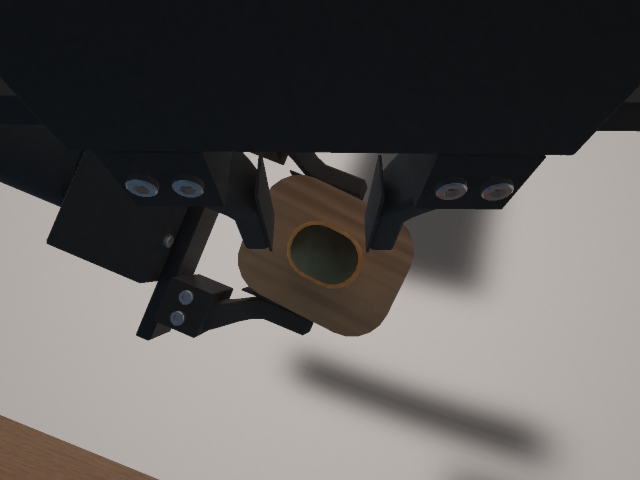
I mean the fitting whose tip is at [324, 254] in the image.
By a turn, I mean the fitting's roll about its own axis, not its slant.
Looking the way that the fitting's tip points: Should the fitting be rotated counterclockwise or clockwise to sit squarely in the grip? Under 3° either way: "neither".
clockwise
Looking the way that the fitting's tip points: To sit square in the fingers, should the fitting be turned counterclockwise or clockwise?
clockwise
